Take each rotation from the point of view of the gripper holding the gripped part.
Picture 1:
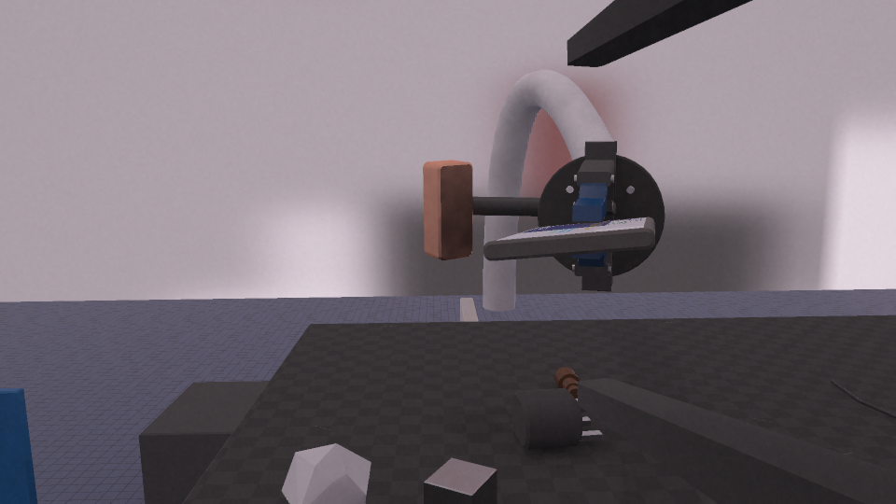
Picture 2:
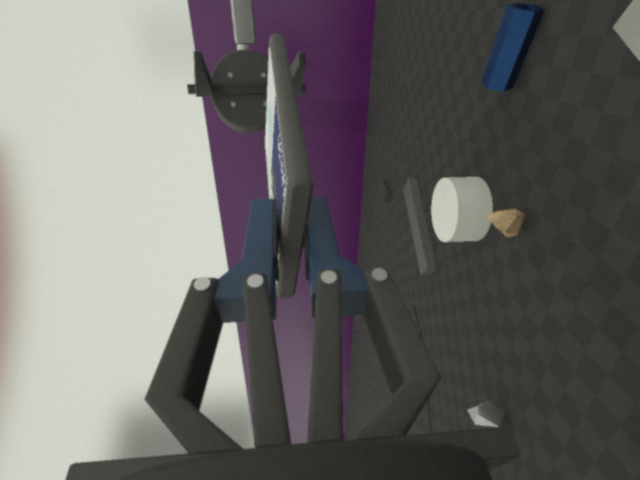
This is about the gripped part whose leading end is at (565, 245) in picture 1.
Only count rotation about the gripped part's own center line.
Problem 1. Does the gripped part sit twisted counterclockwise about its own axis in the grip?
no

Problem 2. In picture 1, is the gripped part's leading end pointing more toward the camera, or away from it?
toward

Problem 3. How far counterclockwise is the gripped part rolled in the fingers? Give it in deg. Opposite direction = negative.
-7
